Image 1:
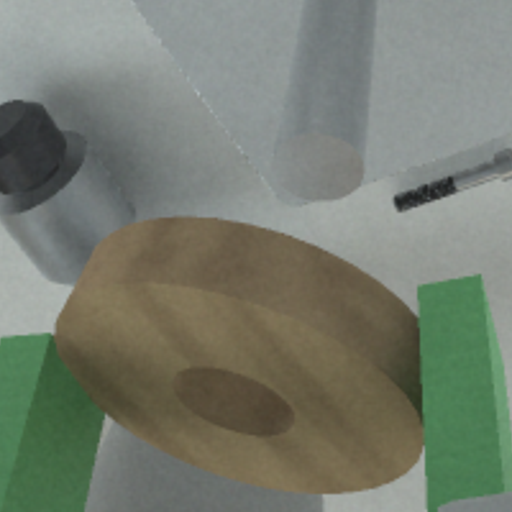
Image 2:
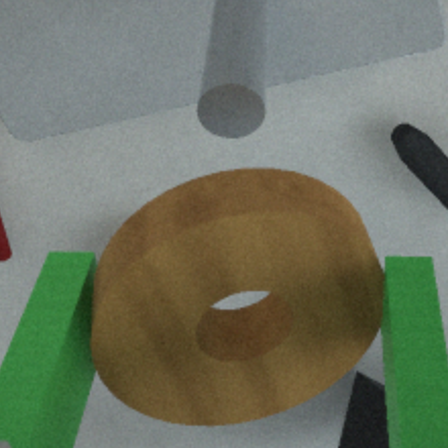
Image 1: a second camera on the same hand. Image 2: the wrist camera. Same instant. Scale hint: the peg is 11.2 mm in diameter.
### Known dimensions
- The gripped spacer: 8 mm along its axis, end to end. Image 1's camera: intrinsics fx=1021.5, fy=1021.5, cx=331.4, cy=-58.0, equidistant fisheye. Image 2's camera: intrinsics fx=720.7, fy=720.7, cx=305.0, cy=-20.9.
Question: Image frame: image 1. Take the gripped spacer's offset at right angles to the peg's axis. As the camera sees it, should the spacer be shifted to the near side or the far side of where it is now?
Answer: the far side
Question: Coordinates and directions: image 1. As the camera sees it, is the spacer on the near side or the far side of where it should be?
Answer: the near side
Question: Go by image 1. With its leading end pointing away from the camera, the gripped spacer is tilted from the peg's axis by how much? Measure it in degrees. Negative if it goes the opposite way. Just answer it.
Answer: -5.9
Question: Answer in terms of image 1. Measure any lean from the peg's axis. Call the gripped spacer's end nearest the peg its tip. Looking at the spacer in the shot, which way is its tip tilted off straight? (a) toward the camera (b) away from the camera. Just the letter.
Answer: a
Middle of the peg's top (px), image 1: (318, 168)
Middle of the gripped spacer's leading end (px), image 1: (257, 337)
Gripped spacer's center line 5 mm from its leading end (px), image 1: (242, 378)
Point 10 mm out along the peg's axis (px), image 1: (309, 227)
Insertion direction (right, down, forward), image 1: [0.08, -0.50, 0.86]
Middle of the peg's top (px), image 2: (231, 111)
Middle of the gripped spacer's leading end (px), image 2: (236, 276)
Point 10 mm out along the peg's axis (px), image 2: (227, 153)
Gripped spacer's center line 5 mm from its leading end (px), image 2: (242, 307)
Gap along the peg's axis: 28.9 mm
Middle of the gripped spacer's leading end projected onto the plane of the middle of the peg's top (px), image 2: (246, 131)
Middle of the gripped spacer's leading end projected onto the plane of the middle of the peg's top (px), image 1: (290, 145)
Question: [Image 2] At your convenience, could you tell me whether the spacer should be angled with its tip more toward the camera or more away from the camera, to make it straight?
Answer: Toward
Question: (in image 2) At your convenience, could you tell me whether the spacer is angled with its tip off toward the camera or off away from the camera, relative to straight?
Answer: Away
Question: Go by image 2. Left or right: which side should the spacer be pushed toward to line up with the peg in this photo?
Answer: left
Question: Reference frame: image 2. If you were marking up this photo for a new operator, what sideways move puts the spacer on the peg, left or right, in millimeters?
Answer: Left, 2.7 mm
